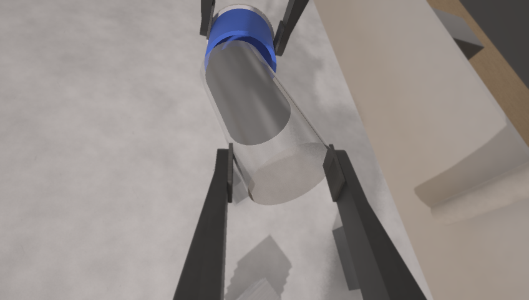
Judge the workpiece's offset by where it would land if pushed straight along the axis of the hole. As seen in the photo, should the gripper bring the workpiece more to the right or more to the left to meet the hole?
It should bring it more to the right.
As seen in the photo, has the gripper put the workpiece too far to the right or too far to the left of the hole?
It has put it too far to the left.
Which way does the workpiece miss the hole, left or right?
left
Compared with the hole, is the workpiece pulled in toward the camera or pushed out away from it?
Pulled in
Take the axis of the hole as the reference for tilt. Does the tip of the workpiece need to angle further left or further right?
Further right
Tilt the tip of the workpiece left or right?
Right
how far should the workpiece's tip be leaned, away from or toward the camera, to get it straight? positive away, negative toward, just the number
+3°
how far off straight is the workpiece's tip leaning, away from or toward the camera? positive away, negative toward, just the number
-3°
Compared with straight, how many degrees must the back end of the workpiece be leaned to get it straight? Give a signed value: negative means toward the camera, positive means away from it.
-3°
